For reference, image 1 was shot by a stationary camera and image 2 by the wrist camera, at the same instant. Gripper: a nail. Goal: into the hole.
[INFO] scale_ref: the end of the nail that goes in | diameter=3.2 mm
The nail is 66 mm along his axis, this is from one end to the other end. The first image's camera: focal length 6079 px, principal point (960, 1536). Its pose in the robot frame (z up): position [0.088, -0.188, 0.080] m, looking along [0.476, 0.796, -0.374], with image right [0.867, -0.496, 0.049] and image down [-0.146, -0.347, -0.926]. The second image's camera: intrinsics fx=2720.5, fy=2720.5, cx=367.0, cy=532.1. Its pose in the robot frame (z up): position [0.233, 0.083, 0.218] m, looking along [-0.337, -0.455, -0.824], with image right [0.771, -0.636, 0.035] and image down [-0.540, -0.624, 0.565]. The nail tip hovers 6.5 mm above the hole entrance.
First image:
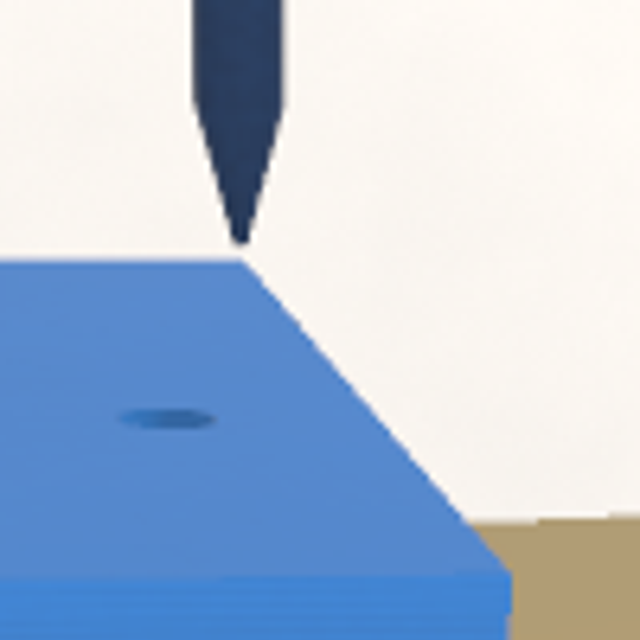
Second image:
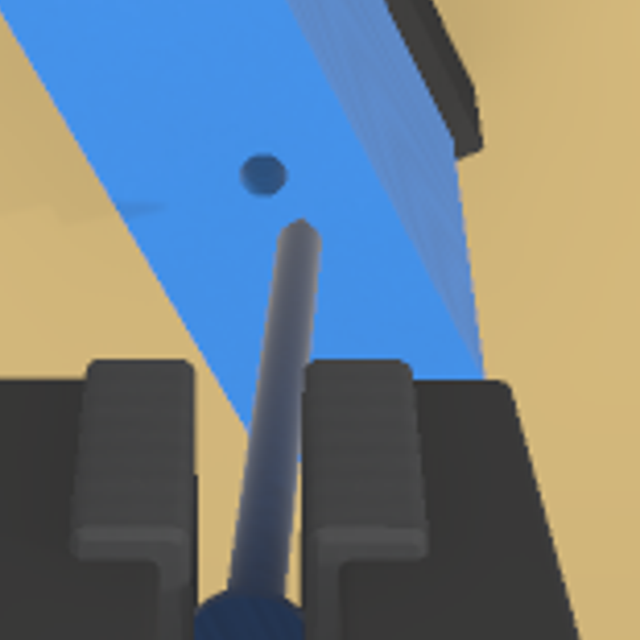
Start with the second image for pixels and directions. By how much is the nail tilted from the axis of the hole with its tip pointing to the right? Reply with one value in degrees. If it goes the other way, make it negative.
+3
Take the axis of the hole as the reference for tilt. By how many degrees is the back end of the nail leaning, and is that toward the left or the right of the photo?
3°, toward the left.
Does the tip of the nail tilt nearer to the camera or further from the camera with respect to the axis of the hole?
further
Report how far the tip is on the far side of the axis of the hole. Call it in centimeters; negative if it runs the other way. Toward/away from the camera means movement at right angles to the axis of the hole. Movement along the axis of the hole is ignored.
+0.04
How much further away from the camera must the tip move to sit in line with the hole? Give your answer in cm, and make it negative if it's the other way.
-0.04
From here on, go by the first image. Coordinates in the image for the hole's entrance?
(166, 419)
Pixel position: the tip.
(240, 244)
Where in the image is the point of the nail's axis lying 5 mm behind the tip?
(239, 98)
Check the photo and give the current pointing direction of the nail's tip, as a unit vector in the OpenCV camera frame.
[-0.02, 0.97, 0.23]
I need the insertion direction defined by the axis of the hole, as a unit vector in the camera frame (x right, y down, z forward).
[-0.05, 0.93, 0.37]
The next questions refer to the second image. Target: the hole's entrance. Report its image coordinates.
(263, 175)
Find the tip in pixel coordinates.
(302, 220)
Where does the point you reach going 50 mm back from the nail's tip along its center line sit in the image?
(265, 520)
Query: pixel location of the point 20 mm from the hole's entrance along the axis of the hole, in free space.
(264, 308)
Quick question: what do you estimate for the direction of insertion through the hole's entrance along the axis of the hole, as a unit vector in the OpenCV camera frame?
[-0.03, -0.57, 0.82]
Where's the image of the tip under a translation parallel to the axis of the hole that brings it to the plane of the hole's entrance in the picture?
(300, 179)
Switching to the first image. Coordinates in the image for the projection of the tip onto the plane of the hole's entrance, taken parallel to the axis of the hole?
(239, 427)
